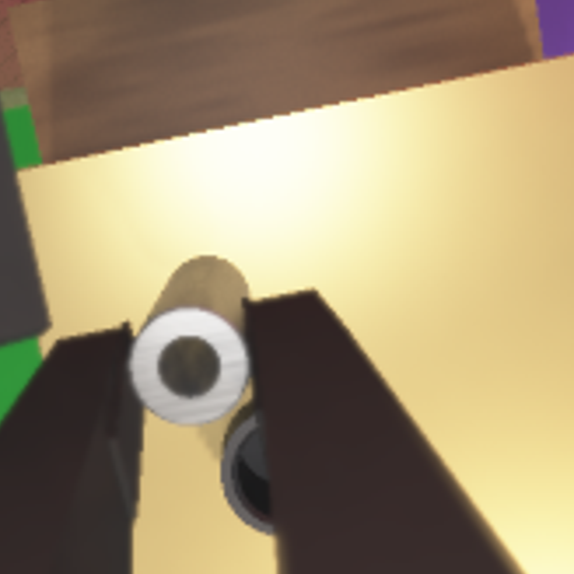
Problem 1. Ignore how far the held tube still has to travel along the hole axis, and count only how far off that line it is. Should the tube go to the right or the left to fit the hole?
It should go to the right.

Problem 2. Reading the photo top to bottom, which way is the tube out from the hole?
Toward the top
